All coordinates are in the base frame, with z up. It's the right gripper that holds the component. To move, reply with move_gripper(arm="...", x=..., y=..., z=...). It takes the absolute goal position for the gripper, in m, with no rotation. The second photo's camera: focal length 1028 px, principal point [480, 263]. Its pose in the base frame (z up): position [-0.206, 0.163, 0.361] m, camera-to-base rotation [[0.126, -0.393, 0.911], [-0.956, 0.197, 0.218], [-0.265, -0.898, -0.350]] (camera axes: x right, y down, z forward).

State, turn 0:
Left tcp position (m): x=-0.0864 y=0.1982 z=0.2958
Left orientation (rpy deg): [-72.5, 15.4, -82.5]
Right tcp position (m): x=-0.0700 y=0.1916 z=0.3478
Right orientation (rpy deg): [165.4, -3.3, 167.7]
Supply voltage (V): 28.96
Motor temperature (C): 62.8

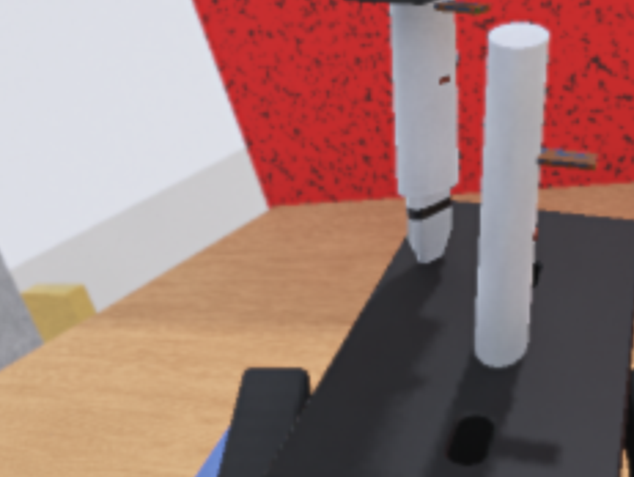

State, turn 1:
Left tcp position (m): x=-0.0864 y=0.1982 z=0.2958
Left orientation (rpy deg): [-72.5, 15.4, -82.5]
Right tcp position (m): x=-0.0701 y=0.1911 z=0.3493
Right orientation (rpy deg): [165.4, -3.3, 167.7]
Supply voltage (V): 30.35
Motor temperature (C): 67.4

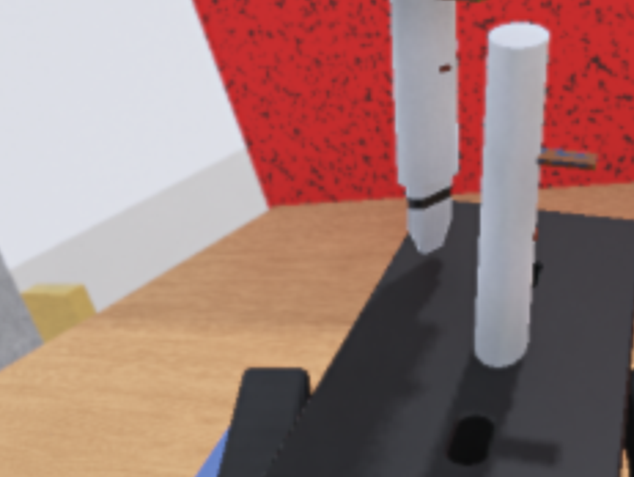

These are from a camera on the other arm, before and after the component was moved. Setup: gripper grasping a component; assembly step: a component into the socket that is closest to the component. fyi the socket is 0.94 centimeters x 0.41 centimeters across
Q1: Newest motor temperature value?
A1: 67.4 C
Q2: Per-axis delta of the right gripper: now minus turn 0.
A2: x=-0.0001 y=-0.0005 z=0.0015
